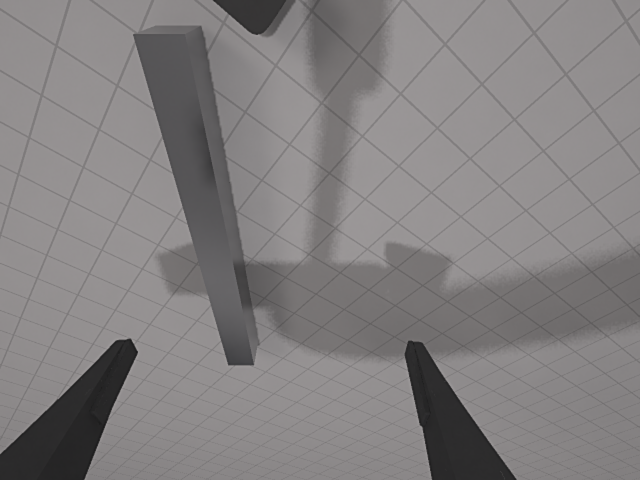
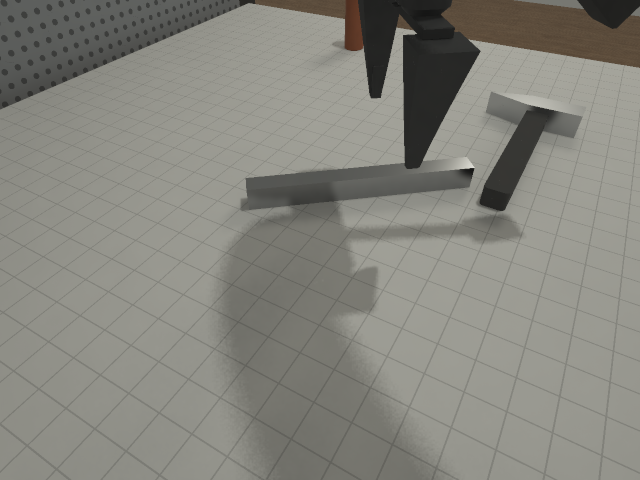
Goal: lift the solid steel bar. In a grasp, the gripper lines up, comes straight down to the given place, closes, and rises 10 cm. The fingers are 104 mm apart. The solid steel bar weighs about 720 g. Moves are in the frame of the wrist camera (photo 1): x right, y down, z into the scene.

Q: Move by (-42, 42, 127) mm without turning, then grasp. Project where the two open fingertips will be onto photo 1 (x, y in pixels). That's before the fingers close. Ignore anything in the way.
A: (169, 350) and (308, 351)

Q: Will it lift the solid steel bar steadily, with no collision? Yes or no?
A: No

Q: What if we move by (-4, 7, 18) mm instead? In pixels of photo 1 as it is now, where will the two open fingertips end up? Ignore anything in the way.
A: (147, 350) and (387, 351)

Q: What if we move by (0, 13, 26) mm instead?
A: (165, 355) and (392, 357)
